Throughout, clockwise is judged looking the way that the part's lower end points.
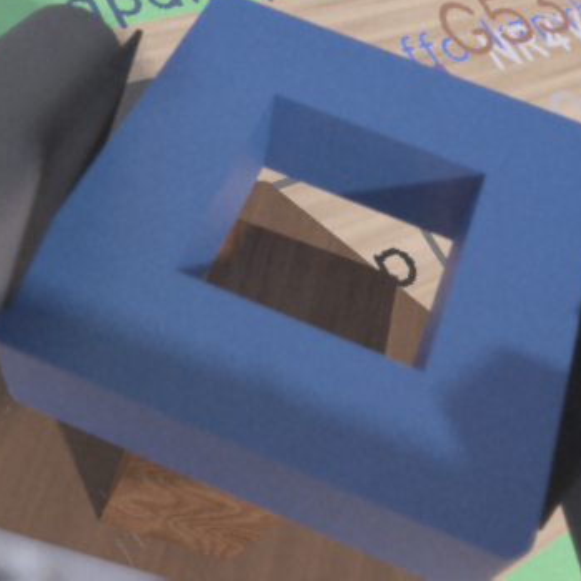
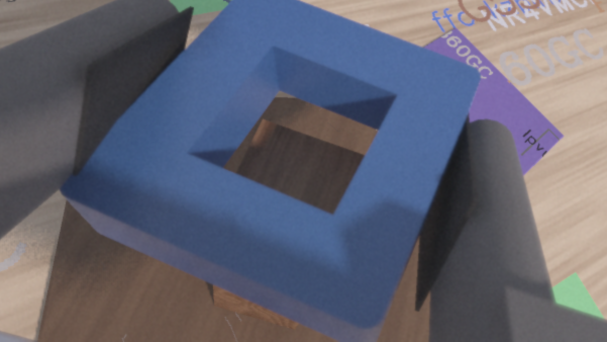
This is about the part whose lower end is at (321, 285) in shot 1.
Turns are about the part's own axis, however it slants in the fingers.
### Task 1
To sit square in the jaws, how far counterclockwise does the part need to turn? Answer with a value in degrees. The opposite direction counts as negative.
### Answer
9
